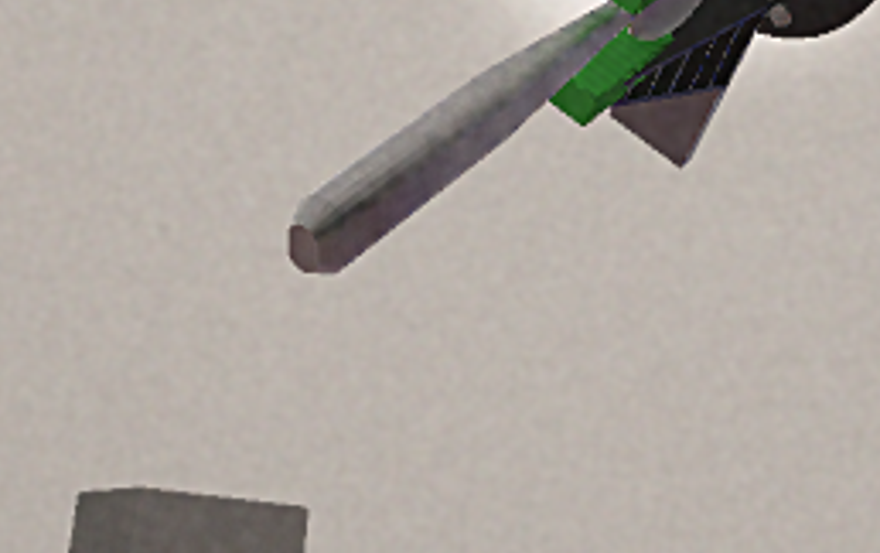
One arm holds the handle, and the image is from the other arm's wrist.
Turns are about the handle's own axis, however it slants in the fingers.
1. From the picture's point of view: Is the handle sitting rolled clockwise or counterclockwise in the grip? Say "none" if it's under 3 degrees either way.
counterclockwise
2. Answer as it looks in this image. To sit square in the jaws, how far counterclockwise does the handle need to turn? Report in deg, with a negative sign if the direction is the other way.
-19
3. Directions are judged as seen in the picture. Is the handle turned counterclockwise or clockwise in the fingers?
counterclockwise
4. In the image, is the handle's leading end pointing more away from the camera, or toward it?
toward
